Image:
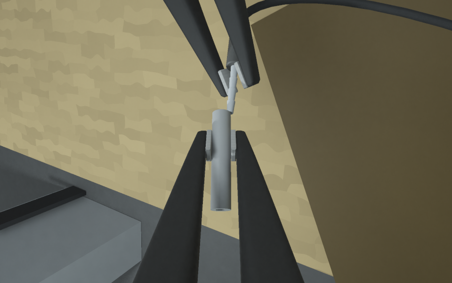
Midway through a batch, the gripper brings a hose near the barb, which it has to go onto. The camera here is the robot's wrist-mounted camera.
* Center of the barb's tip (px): (230, 113)
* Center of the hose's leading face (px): (221, 113)
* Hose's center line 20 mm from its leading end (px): (221, 149)
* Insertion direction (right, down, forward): [0.09, -0.91, 0.40]
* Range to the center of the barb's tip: 15.4 cm
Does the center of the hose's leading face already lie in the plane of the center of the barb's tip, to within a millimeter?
Yes
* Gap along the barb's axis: 0.06 cm
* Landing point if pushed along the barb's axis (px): (221, 111)
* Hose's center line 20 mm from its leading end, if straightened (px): (217, 149)
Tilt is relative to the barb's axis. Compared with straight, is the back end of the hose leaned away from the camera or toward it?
Away from the camera
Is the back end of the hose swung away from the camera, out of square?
Yes
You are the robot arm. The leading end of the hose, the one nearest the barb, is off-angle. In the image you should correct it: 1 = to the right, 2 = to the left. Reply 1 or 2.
1
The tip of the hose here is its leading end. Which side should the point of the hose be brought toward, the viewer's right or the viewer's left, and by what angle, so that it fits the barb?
The viewer's right, 5°
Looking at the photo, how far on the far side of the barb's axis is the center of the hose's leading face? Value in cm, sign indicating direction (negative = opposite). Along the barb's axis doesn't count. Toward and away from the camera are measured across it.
-0.02
